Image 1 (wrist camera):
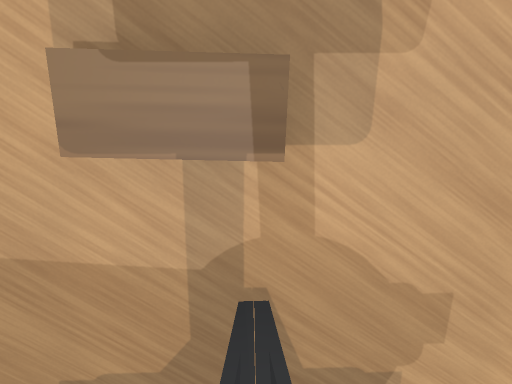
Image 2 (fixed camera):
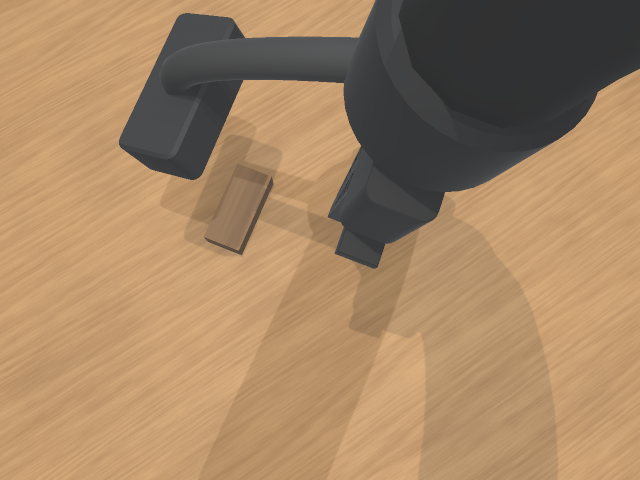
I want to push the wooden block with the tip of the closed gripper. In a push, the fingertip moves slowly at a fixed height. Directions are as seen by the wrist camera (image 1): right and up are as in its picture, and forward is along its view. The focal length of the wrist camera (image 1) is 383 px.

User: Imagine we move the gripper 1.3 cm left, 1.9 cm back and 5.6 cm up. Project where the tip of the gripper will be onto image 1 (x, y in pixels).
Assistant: [198, 92]

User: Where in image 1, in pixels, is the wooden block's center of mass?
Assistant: [176, 104]

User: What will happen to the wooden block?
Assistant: It slides, and turns counterclockwise by about 20° (seen from above).

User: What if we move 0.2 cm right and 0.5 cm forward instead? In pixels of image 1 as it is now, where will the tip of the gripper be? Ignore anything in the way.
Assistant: [260, 306]
